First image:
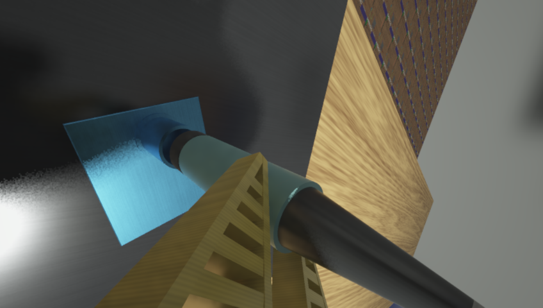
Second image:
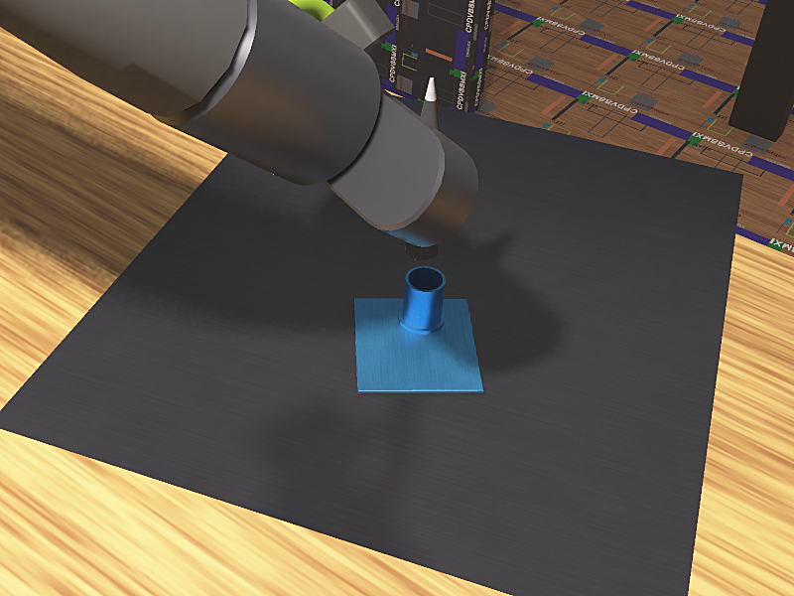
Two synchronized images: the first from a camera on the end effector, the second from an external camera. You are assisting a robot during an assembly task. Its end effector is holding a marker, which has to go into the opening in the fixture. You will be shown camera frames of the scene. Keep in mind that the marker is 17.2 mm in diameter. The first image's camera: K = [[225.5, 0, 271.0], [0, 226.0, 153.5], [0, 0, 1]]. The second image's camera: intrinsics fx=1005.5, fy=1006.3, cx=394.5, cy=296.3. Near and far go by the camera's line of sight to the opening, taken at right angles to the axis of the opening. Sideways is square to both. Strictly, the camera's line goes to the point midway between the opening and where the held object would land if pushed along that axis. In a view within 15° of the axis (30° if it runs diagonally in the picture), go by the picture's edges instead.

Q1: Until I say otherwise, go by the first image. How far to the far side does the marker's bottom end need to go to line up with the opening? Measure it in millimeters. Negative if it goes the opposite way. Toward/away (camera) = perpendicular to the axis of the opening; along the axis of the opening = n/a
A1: 4.3

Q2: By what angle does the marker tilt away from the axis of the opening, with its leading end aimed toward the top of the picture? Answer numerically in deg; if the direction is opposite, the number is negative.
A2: 2

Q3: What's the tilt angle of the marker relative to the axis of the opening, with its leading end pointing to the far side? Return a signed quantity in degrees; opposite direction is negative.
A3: 1

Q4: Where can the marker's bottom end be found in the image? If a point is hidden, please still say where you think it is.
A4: [190, 151]

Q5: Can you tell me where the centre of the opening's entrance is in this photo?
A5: [182, 147]

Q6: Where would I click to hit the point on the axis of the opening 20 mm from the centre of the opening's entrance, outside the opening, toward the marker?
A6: [204, 159]

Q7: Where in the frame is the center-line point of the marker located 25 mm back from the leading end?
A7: [224, 171]

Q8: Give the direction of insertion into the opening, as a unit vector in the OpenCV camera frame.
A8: [-0.70, -0.25, 0.67]

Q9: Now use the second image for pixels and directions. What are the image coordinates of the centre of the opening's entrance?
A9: [425, 278]

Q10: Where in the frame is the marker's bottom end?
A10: [422, 251]

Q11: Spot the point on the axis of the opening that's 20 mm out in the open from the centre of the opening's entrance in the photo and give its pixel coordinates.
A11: [428, 247]

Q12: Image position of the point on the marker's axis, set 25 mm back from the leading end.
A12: [424, 210]

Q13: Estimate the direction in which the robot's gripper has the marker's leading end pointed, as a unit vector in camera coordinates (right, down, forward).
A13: [-0.03, 0.75, 0.66]

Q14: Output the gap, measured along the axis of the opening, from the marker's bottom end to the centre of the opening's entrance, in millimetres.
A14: 15.3

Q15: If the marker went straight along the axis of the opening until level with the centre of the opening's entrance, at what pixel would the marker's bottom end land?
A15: [419, 274]

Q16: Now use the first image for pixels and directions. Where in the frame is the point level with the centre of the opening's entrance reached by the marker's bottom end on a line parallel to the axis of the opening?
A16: [174, 142]
